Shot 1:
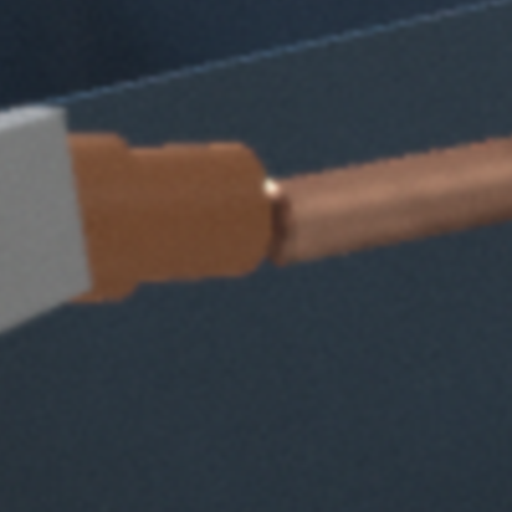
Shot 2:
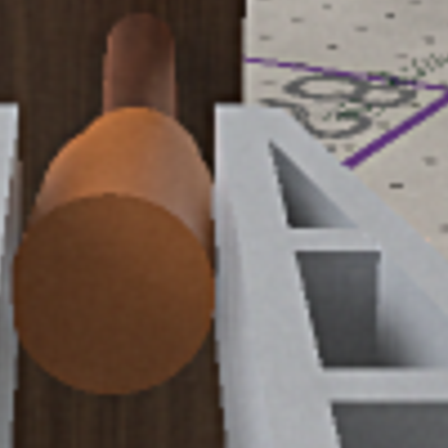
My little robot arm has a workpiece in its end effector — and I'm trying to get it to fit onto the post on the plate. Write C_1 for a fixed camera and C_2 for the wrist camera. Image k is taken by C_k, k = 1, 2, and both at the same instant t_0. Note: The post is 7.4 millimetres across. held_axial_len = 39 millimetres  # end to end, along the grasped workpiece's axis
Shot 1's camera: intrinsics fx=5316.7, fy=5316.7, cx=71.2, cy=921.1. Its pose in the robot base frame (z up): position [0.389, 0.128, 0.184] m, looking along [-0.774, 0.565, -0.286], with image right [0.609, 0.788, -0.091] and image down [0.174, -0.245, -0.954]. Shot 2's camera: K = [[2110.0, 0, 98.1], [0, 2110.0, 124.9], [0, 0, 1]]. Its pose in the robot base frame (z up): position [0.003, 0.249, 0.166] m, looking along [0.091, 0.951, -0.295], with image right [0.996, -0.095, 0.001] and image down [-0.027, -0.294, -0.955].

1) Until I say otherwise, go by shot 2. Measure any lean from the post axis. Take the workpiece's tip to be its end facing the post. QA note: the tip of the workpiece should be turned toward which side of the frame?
Left
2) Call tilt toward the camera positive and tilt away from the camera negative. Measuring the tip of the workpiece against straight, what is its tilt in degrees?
-6°
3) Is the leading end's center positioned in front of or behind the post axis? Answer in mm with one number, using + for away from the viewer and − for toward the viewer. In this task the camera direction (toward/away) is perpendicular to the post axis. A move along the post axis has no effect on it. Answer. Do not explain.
-1.9
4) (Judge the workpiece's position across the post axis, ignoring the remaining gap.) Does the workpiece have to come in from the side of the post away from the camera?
No
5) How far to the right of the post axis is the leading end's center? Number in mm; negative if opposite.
-0.2
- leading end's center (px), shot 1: (240, 209)
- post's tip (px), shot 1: (267, 225)
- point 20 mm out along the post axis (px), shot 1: (75, 262)
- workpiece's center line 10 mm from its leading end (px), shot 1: (142, 215)
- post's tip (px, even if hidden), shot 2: (137, 183)
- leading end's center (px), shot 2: (135, 172)
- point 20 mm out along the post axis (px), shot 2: (135, 264)
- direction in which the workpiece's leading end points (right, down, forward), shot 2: [0.06, -0.20, 0.98]
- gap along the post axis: 2.6 mm
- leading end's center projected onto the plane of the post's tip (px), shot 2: (136, 163)
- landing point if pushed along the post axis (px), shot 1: (265, 204)
